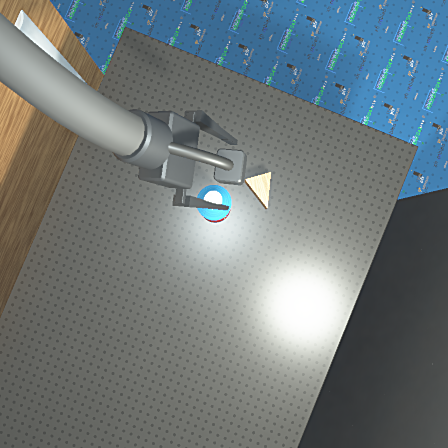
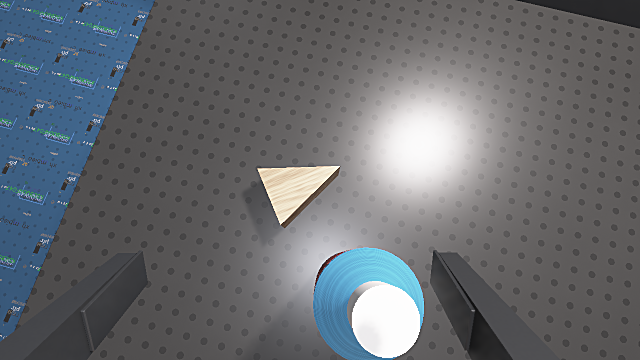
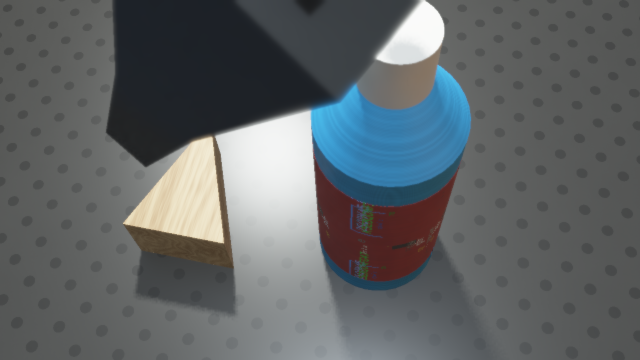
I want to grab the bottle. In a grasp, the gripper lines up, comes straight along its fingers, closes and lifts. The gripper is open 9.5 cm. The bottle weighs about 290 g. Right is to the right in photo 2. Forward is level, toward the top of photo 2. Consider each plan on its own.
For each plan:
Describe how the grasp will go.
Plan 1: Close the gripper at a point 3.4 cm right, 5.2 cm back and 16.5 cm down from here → The body of the gripper hits the bottle on the way in.
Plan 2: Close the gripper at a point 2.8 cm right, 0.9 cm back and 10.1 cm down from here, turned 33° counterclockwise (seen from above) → It's held firmly, and lifts cleanly.
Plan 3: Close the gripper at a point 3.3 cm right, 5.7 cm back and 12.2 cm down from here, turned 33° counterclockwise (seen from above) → A finger catches its edge, and pushes it aside.
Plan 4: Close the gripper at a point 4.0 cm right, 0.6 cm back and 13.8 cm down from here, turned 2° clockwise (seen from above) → It's held firmly, and lifts cleanly.
